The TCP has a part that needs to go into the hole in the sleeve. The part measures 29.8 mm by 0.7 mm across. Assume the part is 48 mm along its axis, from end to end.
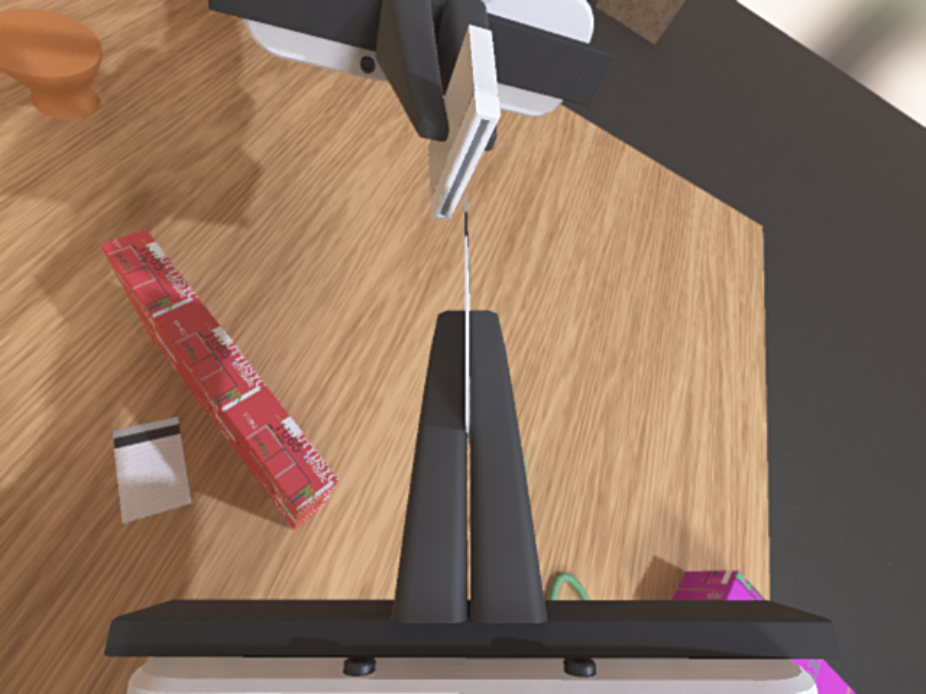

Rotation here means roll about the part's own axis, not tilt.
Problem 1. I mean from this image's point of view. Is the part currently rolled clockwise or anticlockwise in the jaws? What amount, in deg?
Anticlockwise, 1°
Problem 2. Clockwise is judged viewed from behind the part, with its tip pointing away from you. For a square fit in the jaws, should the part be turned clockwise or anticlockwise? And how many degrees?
Clockwise, 1°
